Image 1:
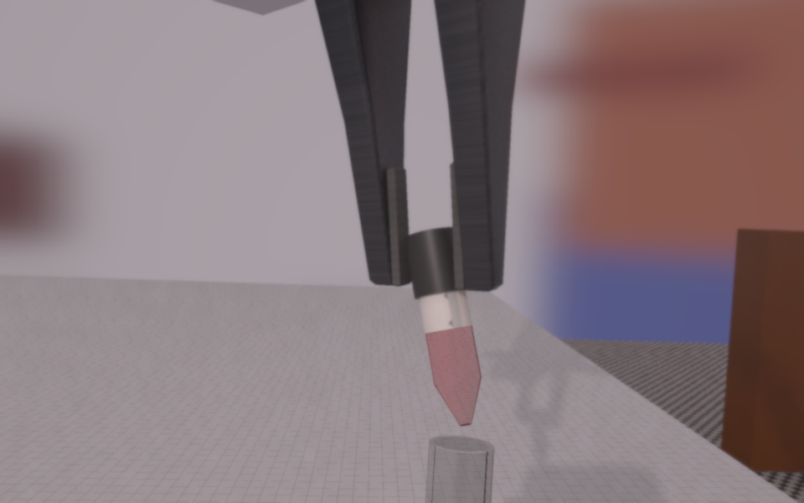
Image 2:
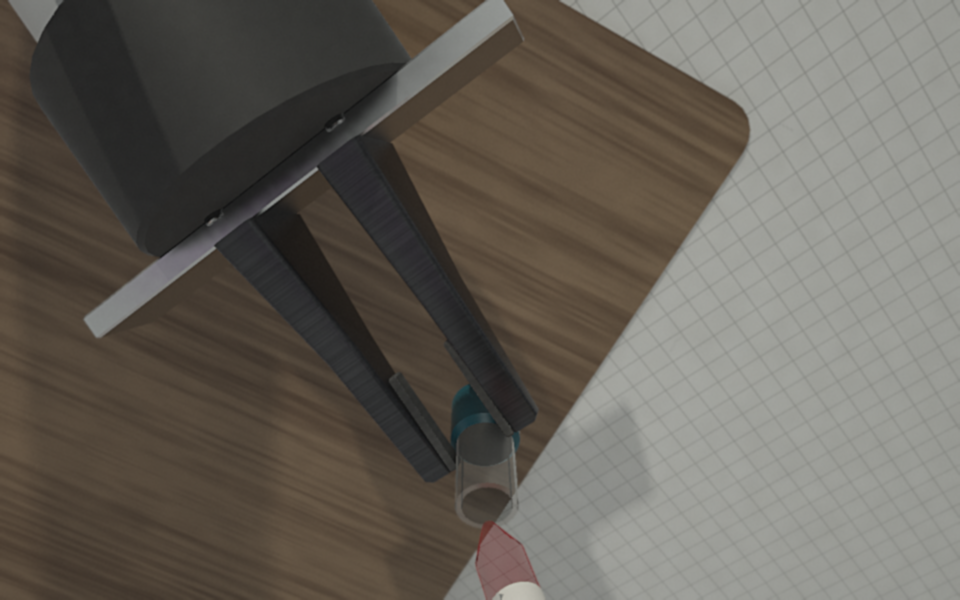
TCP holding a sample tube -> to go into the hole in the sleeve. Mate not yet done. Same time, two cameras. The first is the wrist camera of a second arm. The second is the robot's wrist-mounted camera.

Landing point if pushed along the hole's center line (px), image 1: (464, 442)
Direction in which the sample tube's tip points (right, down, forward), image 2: [-0.25, -0.42, 0.87]

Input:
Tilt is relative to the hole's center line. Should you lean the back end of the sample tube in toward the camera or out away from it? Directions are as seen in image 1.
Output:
toward

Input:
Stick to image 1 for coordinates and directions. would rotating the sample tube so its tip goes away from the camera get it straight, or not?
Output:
yes
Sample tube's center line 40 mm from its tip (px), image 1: (431, 236)
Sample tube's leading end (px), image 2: (488, 525)
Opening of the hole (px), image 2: (486, 506)

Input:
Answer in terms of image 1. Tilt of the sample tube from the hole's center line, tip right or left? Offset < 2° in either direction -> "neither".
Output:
Right

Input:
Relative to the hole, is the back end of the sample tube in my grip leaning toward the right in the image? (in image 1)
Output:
No
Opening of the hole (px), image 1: (461, 443)
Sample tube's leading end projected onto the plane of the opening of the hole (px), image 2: (487, 512)
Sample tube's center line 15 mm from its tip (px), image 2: (509, 582)
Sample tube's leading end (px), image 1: (465, 424)
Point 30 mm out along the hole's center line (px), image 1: (470, 296)
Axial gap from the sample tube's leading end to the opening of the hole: 3.5 mm

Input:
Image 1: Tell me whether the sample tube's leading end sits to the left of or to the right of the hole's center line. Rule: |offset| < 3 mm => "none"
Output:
none

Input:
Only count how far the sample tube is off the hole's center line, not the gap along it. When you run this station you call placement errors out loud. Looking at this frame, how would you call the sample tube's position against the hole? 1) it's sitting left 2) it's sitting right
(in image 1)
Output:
2

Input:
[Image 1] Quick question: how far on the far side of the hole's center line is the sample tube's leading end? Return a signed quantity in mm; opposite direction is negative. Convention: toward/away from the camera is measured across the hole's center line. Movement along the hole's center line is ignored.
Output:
1.6

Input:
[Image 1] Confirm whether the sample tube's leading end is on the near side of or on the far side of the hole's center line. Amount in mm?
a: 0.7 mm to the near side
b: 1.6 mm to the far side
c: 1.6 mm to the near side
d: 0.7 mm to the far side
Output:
b

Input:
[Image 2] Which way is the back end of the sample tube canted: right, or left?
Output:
It's canted right.

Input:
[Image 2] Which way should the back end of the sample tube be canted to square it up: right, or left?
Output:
It should be canted left.
